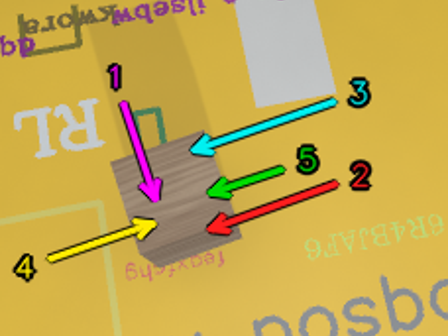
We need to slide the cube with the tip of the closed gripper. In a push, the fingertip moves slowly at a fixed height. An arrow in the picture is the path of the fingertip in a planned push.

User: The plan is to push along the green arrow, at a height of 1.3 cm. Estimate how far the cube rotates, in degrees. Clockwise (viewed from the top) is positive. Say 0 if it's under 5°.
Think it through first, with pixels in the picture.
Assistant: The push goes from (281, 169) to (211, 192).
In the picture, it goes mostly left.
The center of mass is at (180, 202).
The push's line passes through the center of mass.
Pushing left, through the center of mass, slides it with almost no turn.
Answer: 0
